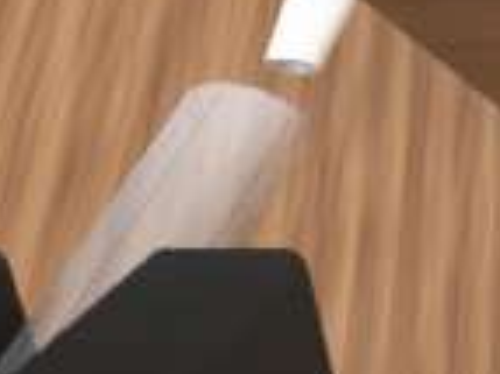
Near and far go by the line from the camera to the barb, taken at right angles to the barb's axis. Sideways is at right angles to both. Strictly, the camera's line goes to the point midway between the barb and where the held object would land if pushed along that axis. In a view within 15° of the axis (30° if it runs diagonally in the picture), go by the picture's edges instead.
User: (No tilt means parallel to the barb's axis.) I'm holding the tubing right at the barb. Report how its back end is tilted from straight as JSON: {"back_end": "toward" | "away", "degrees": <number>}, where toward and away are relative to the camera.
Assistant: {"back_end": "toward", "degrees": 7}
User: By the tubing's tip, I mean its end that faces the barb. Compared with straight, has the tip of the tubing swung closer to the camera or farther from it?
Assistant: farther
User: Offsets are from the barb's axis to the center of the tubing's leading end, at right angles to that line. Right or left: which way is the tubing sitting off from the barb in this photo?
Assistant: left
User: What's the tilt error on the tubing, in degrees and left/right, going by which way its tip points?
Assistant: 8° right
